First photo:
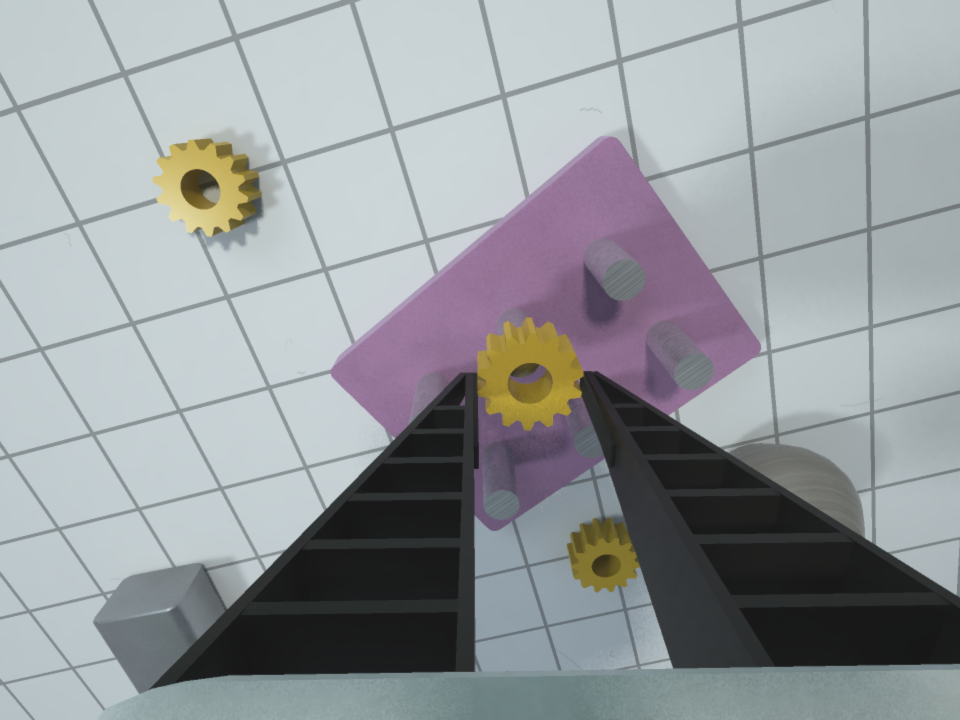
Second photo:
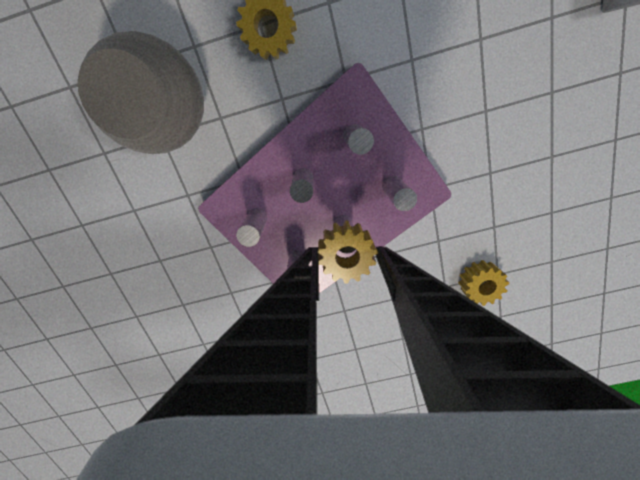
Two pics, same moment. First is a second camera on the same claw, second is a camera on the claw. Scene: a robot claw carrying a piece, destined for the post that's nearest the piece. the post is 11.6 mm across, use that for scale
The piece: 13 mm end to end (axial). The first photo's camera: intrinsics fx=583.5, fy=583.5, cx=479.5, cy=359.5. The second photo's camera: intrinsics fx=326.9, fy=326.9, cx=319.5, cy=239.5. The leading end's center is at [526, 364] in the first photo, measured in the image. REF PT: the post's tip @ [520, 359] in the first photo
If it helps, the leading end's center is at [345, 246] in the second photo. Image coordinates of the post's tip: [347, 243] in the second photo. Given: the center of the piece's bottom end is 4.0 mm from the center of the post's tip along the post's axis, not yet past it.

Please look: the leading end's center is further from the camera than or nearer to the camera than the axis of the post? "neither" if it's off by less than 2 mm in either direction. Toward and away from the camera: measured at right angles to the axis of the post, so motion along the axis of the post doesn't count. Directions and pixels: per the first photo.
neither
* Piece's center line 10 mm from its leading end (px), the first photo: [529, 379]
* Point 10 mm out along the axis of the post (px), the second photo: [349, 251]
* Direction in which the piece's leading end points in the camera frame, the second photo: [-0.01, -0.39, 0.92]
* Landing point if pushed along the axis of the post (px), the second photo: [344, 243]
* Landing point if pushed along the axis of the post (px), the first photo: [524, 359]
